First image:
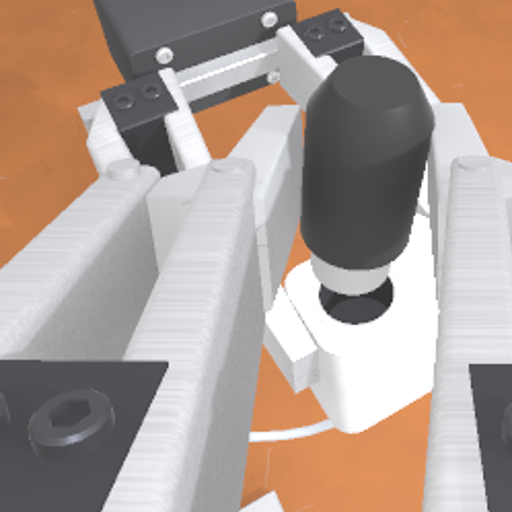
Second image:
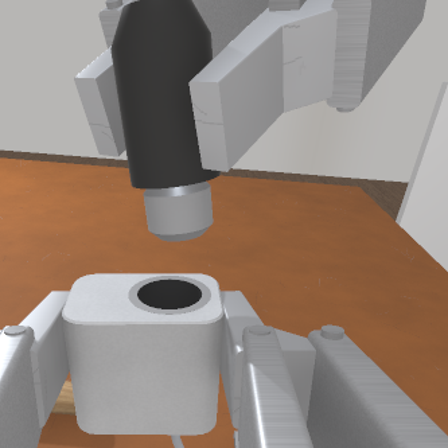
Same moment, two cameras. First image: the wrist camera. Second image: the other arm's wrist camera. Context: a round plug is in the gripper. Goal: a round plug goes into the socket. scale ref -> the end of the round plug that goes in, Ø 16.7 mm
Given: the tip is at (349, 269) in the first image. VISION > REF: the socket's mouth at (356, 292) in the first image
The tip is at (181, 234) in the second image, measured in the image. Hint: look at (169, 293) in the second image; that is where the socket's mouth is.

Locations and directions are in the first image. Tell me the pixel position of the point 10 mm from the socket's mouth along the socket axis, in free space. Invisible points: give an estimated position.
(354, 265)
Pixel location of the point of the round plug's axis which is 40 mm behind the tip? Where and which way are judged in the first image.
(369, 127)
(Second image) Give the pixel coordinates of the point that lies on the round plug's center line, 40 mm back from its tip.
(162, 57)
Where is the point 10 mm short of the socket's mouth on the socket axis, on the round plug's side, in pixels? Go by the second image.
(169, 259)
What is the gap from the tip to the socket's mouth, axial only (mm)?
15 mm
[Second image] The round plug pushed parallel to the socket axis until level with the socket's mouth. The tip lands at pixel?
(180, 286)
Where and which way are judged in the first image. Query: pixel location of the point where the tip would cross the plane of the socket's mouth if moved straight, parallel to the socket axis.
(353, 310)
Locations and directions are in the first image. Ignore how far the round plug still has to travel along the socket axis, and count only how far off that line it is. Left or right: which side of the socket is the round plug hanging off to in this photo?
left
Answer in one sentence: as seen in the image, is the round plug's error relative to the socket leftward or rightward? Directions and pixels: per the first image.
Its error is leftward.
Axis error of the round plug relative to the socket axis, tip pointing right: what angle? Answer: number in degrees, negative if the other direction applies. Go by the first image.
-8
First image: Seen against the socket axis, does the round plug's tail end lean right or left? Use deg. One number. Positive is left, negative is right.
-8
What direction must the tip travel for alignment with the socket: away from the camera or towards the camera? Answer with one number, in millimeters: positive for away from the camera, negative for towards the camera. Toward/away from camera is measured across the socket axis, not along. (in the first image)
5
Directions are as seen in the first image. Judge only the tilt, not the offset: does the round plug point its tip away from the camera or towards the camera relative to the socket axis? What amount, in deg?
Away, 1°
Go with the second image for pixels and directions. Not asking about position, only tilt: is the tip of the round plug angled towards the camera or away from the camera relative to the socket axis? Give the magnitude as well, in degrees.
Towards, 5°
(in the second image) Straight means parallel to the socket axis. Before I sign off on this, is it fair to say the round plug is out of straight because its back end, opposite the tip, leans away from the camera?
Yes
